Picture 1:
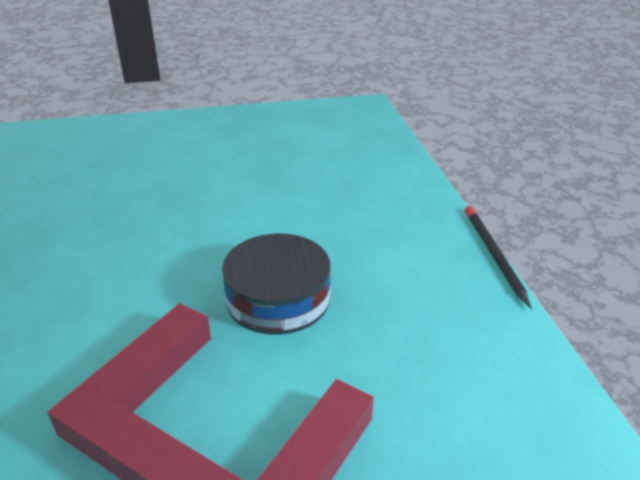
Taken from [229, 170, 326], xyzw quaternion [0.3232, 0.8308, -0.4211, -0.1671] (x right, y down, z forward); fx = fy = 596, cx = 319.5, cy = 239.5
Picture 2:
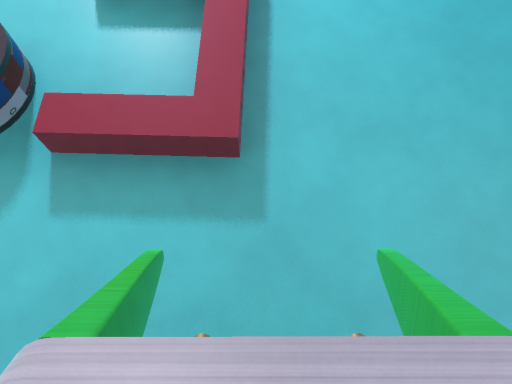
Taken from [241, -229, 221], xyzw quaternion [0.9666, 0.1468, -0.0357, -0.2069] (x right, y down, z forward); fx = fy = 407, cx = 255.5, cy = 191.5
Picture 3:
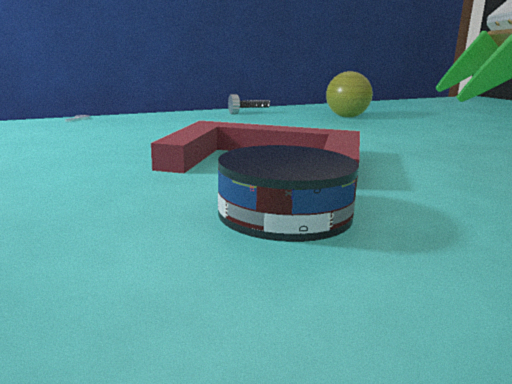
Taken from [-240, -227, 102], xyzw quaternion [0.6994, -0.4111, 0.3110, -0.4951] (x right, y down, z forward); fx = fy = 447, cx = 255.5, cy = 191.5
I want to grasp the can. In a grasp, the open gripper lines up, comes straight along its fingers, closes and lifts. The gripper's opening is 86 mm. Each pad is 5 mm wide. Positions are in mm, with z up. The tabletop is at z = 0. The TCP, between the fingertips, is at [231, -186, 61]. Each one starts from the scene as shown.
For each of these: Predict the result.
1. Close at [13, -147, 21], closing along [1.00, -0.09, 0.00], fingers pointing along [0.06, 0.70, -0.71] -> A finger hits the can on the way in.
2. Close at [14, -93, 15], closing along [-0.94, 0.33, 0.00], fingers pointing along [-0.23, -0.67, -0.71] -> It slips out as the fingers close.
